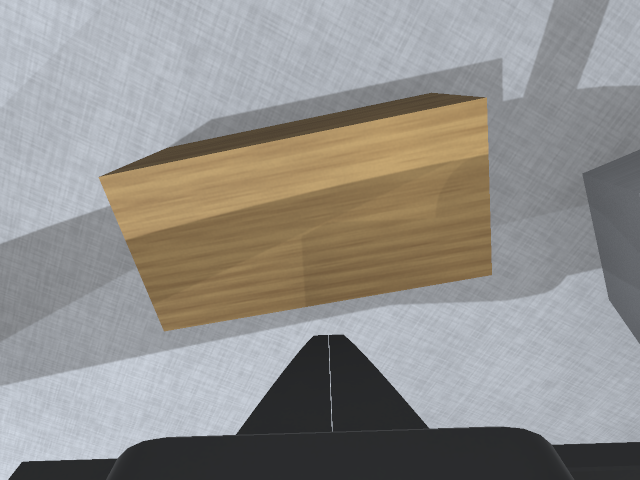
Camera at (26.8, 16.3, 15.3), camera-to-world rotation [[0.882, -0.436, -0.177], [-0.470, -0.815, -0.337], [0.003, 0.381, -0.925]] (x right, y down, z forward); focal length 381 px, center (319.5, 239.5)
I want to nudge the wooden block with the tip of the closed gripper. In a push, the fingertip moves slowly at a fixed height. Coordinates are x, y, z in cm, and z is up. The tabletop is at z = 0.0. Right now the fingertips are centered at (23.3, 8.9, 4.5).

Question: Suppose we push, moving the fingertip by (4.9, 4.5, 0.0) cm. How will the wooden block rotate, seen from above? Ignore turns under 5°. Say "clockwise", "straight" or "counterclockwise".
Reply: counterclockwise

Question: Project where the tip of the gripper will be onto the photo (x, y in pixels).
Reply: (409, 158)

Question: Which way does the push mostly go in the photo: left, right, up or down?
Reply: up

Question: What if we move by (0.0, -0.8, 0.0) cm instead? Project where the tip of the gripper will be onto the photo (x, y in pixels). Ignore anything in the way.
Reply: (339, 359)

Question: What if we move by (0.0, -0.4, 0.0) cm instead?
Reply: (335, 350)

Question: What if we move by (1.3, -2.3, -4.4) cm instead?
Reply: (374, 306)
